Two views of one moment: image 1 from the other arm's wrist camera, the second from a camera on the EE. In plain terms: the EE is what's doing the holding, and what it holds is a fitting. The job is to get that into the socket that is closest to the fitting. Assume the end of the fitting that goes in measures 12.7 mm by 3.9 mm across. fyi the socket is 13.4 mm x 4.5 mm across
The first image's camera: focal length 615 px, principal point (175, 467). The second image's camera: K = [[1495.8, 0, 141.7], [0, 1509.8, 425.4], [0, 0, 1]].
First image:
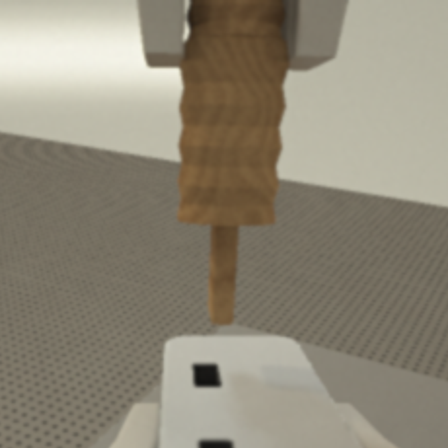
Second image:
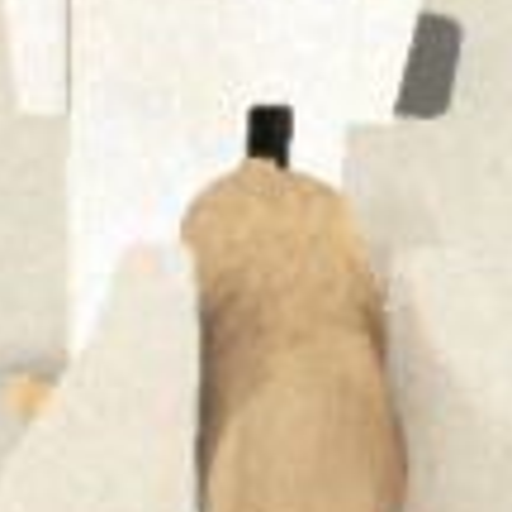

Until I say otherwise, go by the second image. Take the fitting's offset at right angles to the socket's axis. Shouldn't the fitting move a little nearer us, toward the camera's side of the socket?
Yes
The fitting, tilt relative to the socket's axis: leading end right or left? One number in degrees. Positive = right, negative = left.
1
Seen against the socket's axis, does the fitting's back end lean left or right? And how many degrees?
1 degree left
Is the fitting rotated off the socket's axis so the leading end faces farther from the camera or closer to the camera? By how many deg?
1 degree farther
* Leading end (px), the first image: (219, 316)
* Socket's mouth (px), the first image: (206, 374)
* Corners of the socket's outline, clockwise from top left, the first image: (193, 363), (216, 363), (220, 387), (195, 387)
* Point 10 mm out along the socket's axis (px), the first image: (207, 321)
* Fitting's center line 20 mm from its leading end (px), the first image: (225, 196)
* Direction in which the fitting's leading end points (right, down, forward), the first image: [-0.02, 0.88, 0.47]
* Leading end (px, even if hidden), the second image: (252, 217)
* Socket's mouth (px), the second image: (266, 166)
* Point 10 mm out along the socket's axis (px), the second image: (275, 198)
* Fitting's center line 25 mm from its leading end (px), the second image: (270, 317)
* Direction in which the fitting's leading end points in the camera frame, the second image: [0.00, -0.47, 0.88]
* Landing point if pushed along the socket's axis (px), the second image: (244, 182)
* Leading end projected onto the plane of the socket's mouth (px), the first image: (217, 371)
